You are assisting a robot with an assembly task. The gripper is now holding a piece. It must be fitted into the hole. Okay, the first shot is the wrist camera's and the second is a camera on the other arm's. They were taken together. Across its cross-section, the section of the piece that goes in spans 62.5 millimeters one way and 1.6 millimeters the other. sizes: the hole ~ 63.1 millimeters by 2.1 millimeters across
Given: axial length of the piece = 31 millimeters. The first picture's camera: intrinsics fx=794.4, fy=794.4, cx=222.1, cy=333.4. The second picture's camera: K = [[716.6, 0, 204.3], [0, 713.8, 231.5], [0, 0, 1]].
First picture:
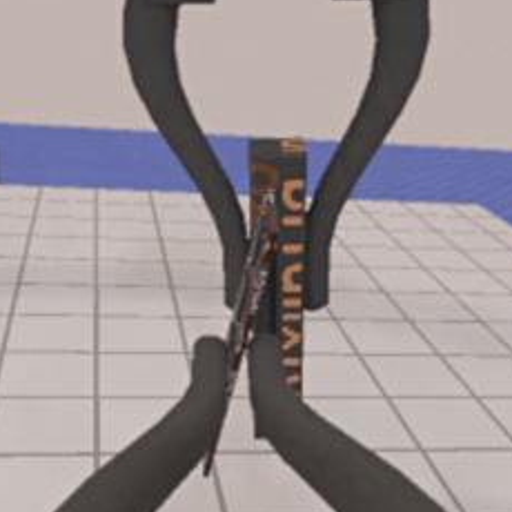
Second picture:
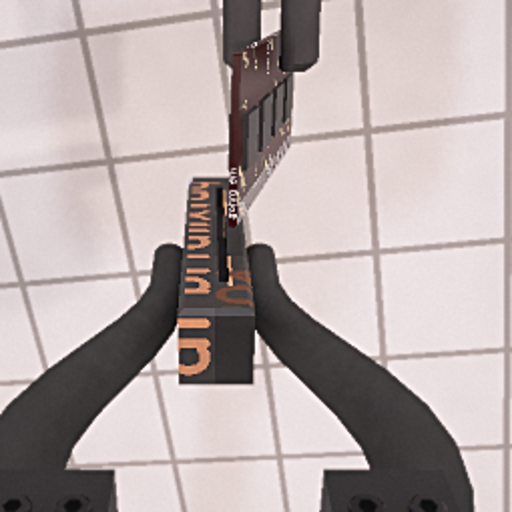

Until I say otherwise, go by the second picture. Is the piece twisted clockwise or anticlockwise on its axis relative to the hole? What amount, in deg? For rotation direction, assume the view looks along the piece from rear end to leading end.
Clockwise, 15.2°

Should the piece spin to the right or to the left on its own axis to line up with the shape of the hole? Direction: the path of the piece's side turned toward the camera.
Right

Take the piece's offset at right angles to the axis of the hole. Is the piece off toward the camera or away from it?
toward

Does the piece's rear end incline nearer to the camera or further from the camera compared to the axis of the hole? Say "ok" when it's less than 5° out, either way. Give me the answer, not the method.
ok

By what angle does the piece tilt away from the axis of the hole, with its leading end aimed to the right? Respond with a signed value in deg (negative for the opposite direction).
-0.7

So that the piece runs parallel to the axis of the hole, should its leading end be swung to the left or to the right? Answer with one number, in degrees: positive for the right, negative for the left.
+0.7

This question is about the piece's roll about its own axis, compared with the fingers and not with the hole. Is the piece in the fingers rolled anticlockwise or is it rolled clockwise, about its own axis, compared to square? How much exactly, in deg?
Clockwise, 15.2°
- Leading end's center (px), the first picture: (237, 305)
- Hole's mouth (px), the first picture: (272, 311)
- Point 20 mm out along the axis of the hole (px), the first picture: (276, 345)
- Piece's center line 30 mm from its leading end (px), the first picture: (237, 362)
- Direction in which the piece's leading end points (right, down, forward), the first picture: [0.02, -0.45, 0.89]
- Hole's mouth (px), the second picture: (221, 226)
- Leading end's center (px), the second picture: (264, 180)
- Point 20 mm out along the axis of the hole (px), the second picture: (221, 146)
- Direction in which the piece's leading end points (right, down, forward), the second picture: [-0.01, 0.93, 0.36]
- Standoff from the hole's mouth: 15 mm
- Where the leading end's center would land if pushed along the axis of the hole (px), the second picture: (262, 240)
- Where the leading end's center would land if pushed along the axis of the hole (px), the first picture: (237, 282)
